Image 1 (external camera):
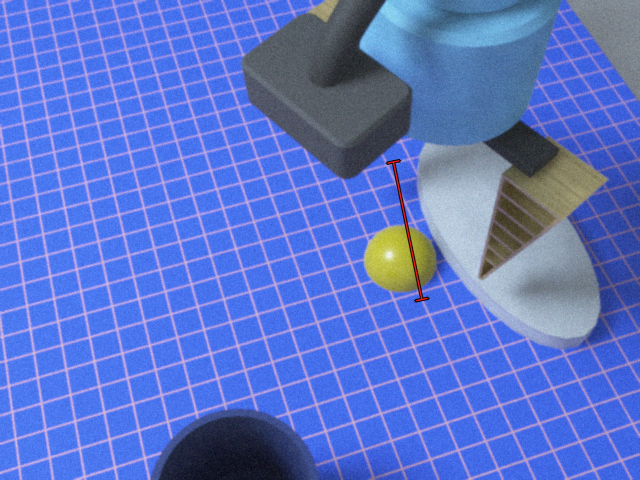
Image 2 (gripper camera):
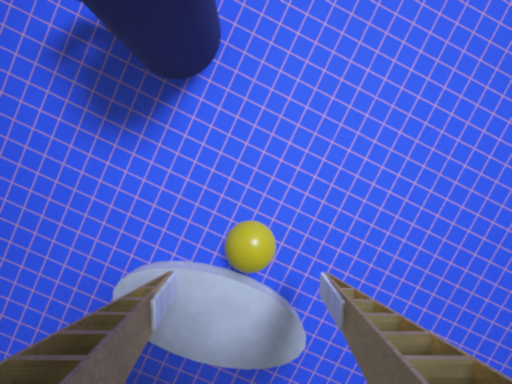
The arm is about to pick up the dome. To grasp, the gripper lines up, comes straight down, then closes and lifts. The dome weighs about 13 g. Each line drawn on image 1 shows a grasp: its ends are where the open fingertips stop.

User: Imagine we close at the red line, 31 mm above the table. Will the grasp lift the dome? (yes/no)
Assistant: no
